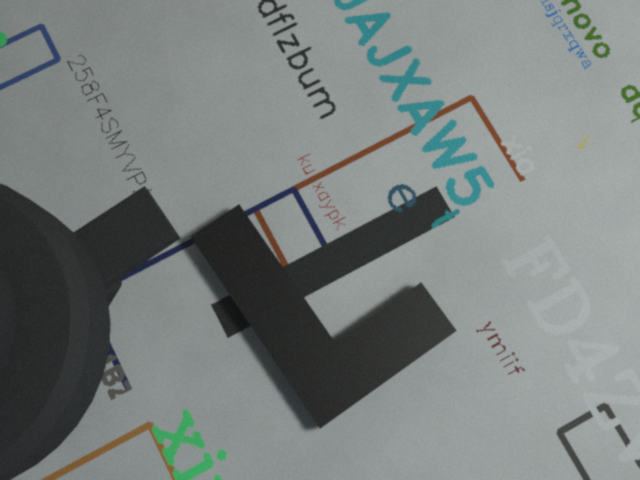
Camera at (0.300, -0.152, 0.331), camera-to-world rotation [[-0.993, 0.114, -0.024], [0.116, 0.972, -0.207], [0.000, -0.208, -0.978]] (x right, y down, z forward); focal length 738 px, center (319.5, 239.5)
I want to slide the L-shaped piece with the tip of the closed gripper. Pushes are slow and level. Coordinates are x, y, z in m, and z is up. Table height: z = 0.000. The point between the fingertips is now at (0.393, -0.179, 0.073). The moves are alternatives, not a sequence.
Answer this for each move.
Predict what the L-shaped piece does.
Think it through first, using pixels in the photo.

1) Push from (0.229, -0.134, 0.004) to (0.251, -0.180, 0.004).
Center of mass: (315, 321)
Path: (489, 419) to (423, 320)
Looking along the push, its line passes 0.041 m right of the center of mass.
Pushing on the right turns it counterclockwise.
Answer: It slides, and turns counterclockwise by about 10° (seen from above).

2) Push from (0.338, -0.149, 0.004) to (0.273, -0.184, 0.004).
Center of mass: (315, 321)
Path: (233, 414) to (372, 317)
Looking along the push, its line passes 0.013 m right of the center of mass.
Pushing on the right turns it counterclockwise.
Answer: It slides, and turns counterclockwise by about 40° (seen from above).

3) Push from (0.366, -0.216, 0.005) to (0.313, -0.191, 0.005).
Center of mass: (315, 321)
Path: (155, 270) to (279, 310)
The line of the push goes through the center of mass.
The fingertip meets that side 53° from head-on, so it slides along it, and the force ends up left of the center of mass.
That turns it clockwise.
Answer: It slides, and turns clockwise by about 15° (seen from above).

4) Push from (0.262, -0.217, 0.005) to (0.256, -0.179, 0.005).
Center of mass: (315, 321)
Path: (387, 241) to (412, 323)
Looking along the push, its line passes 0.041 m left of the center of mass.
Pushing on the left turns it clockwise.
Answer: It slides, and turns clockwise by about 20° (seen from above).

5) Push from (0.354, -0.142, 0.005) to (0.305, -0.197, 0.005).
Center of mass: (315, 321)
Path: (196, 436) to (296, 294)
Looking along the push, its line passes 0.014 m left of the center of mass.
Pushing on the left turns it clockwise.
Answer: It slides, and turns clockwise by about 15° (seen from above).
